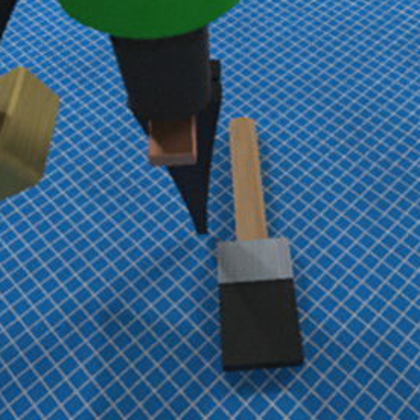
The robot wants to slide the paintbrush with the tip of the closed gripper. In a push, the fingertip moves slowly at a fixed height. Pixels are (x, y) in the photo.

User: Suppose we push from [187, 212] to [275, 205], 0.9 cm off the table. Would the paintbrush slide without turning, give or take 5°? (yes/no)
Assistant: no
